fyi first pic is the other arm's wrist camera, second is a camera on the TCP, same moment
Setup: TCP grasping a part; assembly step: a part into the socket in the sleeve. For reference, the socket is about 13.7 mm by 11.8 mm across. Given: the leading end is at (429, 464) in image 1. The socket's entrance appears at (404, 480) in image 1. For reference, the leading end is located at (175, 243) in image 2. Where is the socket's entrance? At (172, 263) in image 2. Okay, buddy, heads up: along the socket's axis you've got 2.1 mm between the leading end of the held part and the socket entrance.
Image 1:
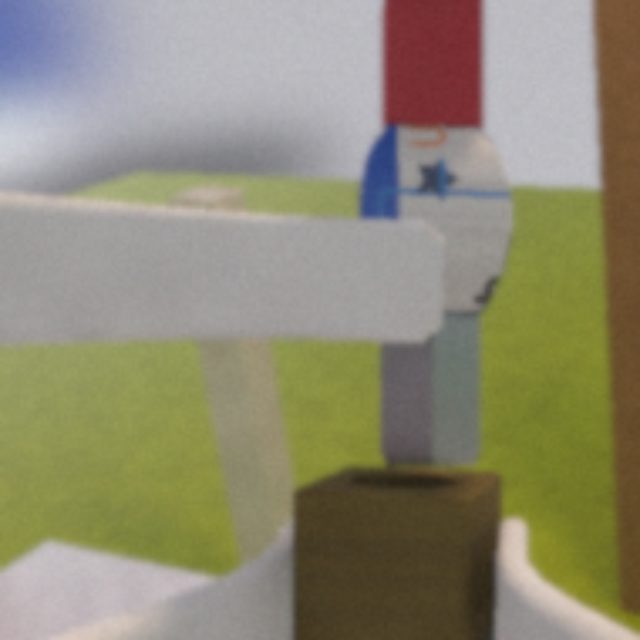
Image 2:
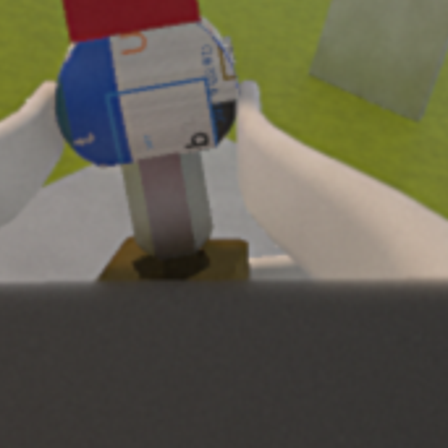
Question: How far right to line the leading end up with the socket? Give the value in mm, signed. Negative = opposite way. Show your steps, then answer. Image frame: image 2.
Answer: Leading end at (175, 243), socket at (172, 263)
Gap along the axis ≈ 2.1 mm
Pushed straight in, it lands at (176, 254)
Its miss has a component of 5.5 px right
Scale that way ≈ 5.96 px/mm
Offset = 5.5 / 5.96 = 0.9 mm
So: -0.9
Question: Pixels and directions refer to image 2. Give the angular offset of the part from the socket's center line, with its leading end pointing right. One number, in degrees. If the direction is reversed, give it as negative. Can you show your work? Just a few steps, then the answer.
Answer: Leading end at (175, 243)
30 mm back along its center line: (145, 75)
If it were straight, that would be at (163, 73)
The difference has a component of 17.4 px left
At about 6.14 px/mm, that's 17.4 / 6.14 = 2.8 mm
Its rear end leans asin(2.8 / 30) = 5° that way, so its leading end points right
So: 5
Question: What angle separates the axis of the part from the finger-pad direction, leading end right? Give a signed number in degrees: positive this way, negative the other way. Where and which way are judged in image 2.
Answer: 8
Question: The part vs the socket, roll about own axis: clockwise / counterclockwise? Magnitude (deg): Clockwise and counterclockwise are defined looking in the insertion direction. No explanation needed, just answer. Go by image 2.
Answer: Counterclockwise, 17 deg
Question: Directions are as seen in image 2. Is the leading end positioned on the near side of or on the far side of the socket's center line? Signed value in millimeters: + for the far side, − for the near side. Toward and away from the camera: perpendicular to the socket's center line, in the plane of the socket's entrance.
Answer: 3.0
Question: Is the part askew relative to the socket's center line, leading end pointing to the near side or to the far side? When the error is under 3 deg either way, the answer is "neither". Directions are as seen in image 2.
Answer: neither
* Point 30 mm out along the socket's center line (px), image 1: (407, 231)
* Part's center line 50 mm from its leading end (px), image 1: (428, 52)
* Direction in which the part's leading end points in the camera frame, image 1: [0.00, 1.00, -0.01]
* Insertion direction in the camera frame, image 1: [-0.02, 1.00, 0.08]
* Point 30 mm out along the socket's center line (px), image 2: (158, 90)
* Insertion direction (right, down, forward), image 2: [0.06, 0.98, 0.18]
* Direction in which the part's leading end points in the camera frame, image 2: [0.15, 0.97, 0.19]
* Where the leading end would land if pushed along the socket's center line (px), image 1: (429, 481)
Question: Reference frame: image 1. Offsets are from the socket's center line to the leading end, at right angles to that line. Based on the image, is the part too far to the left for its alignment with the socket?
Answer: No
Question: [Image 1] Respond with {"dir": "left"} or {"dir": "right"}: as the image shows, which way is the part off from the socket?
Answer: {"dir": "right"}
